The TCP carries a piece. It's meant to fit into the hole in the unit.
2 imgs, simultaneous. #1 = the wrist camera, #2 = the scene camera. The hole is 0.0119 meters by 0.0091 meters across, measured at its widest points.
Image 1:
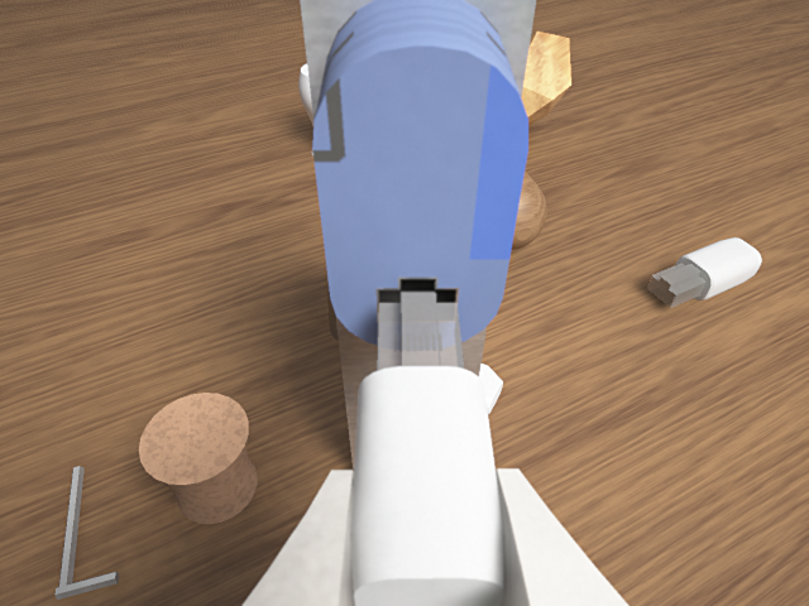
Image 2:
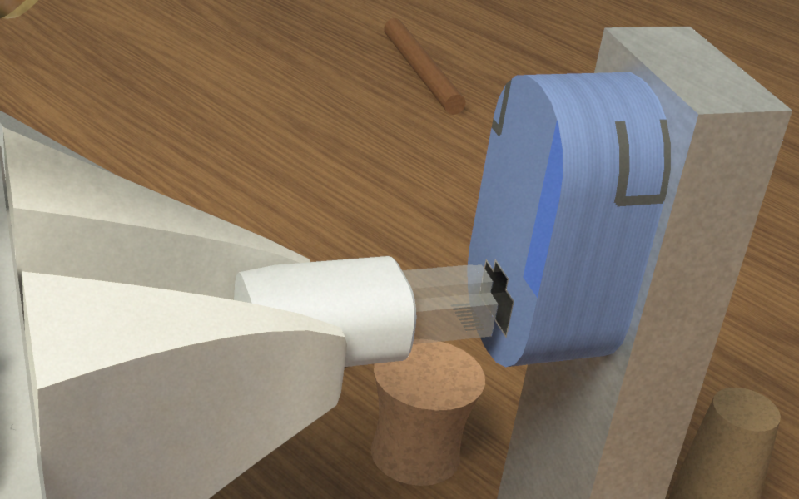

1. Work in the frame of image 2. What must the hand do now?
It's lined up and straight, so slide it straight in.
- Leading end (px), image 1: [417, 317]
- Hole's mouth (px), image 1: [417, 305]
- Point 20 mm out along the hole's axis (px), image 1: [421, 412]
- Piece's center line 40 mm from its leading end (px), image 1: [428, 592]
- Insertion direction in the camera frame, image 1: [-0.01, -0.70, 0.71]
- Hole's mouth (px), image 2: [496, 298]
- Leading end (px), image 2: [483, 299]
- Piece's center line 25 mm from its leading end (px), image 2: [340, 313]
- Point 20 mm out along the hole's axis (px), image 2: [384, 308]
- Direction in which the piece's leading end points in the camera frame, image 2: [0.94, -0.07, 0.33]
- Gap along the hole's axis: 2 mm
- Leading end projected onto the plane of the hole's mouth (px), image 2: [496, 298]
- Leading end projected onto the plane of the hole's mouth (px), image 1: [417, 306]

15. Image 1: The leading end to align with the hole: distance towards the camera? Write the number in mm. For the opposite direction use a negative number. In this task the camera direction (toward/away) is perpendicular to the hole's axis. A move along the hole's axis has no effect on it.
0
